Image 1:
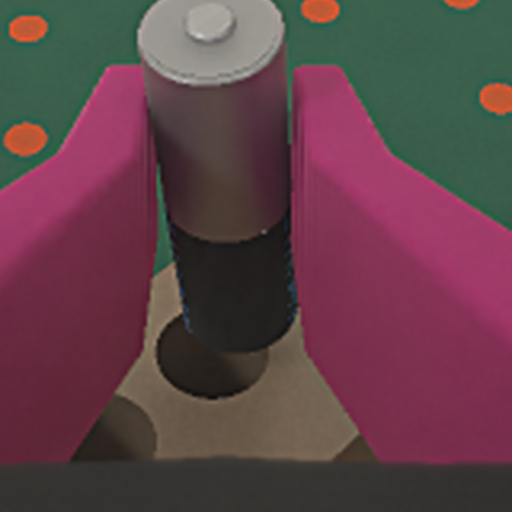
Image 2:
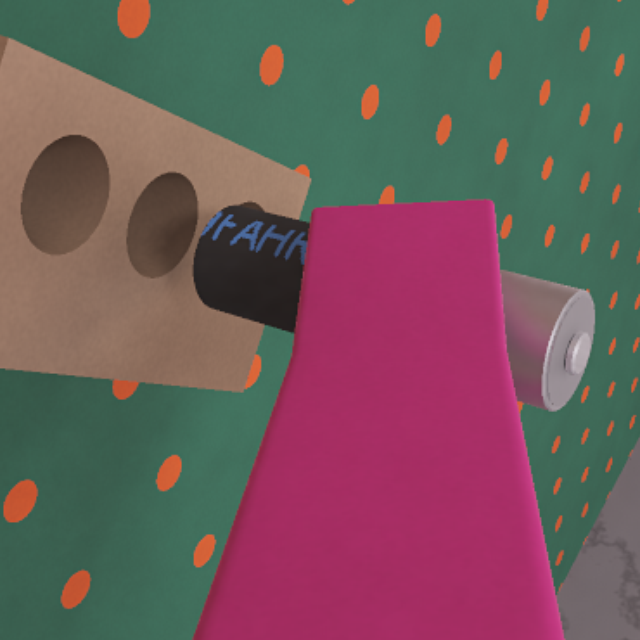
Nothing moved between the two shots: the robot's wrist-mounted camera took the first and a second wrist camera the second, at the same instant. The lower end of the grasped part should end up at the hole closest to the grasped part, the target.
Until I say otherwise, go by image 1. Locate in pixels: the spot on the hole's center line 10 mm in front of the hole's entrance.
(211, 311)
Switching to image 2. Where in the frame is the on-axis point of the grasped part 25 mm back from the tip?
(384, 300)
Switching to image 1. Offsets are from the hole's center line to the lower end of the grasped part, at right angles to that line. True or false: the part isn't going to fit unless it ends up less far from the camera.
True
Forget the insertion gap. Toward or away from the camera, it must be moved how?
Toward the camera
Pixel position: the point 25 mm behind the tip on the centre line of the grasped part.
(227, 188)
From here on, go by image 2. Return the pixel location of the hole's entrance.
(163, 225)
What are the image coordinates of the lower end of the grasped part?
(225, 257)
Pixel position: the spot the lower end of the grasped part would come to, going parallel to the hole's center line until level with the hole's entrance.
(175, 240)
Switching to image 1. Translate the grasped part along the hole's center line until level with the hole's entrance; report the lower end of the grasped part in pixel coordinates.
(239, 342)
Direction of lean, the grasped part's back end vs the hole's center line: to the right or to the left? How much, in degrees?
left, 4°
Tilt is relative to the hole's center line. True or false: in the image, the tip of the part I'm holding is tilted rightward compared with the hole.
True
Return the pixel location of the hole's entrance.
(212, 351)
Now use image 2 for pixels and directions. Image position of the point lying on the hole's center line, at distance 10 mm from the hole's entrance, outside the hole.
(223, 245)
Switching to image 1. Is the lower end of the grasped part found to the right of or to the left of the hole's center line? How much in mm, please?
right, 3.5 mm
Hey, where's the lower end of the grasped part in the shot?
(240, 307)
